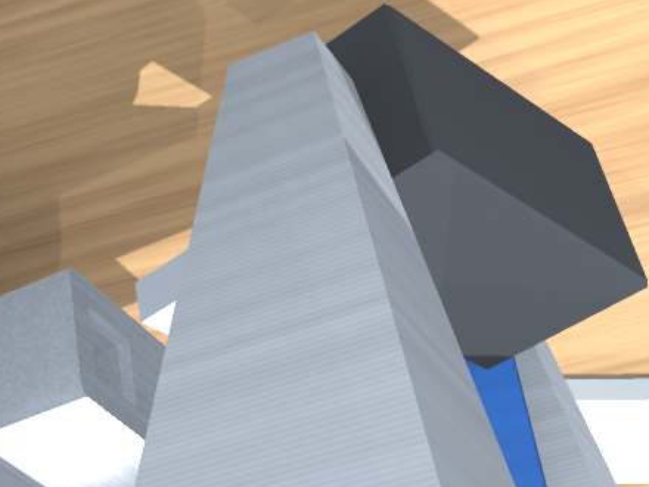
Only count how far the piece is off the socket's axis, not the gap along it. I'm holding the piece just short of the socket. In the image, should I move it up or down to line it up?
down

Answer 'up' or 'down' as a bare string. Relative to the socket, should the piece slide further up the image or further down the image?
down

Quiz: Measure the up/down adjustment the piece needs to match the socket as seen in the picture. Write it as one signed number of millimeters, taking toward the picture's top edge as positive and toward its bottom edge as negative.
-2.3 mm

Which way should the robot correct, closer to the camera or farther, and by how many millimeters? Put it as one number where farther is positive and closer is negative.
+1.4 mm

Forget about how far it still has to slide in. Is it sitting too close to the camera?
Yes

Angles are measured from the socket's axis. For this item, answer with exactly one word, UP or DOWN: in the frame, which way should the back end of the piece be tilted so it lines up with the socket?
DOWN

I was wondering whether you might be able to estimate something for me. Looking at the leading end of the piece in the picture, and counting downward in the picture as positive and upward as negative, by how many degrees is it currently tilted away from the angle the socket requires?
+9°

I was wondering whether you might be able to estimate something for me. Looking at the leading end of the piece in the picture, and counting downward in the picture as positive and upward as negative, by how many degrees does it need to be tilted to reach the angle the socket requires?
-9°

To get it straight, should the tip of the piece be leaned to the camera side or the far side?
Lean it 12° to the camera side.

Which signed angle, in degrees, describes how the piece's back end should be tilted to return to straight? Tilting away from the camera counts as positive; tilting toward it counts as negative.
+12°

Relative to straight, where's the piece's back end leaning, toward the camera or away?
It's leaning toward the camera.
